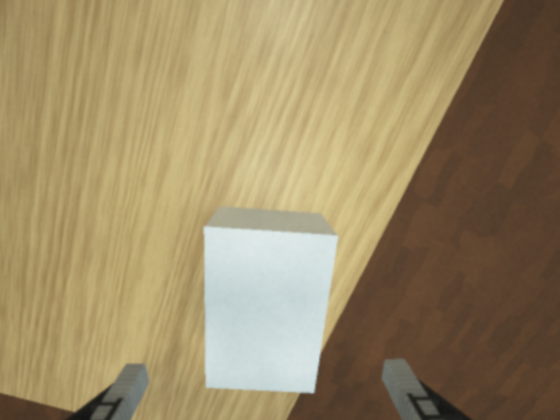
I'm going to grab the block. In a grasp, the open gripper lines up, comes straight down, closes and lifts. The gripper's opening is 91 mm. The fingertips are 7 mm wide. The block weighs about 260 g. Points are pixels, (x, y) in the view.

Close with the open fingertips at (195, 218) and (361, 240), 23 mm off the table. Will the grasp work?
Yes
